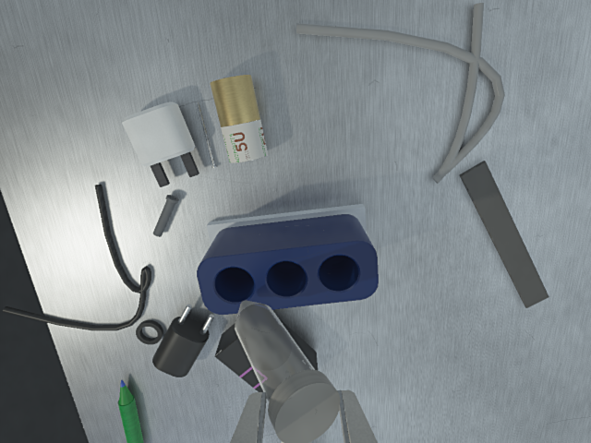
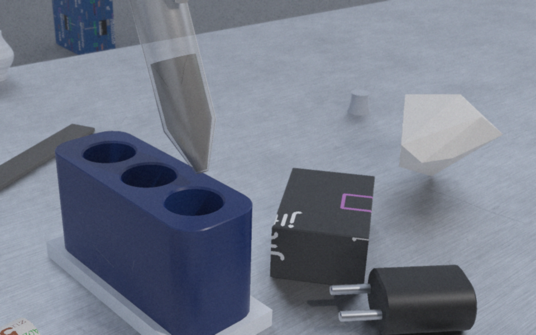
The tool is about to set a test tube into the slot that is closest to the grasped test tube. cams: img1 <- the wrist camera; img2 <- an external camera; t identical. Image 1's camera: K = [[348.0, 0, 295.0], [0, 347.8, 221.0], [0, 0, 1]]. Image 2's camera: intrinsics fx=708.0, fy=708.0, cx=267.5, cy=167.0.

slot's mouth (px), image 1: (234, 285)
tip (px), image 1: (245, 304)
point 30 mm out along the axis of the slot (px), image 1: (224, 314)
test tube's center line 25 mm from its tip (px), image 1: (258, 327)
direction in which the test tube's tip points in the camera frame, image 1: [-0.40, -0.26, 0.88]
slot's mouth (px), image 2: (193, 200)
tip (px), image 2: (202, 172)
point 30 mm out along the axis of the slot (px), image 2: (192, 131)
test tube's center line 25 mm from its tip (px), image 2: (186, 113)
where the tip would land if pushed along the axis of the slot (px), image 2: (202, 188)
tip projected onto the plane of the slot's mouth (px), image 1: (246, 297)
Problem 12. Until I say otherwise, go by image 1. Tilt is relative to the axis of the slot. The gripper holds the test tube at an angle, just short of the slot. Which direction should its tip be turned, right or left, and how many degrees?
Right, 22 degrees
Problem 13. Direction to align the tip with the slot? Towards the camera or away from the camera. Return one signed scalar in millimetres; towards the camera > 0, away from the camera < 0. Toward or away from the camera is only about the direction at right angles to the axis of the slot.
+5.9
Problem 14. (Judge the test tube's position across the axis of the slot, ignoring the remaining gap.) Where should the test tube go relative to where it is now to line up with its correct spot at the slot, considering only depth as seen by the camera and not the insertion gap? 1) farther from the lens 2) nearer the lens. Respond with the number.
2
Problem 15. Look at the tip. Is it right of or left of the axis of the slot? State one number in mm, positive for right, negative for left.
+9.1
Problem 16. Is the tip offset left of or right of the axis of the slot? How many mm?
9.1 mm right
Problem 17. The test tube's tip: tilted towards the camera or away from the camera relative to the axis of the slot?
away
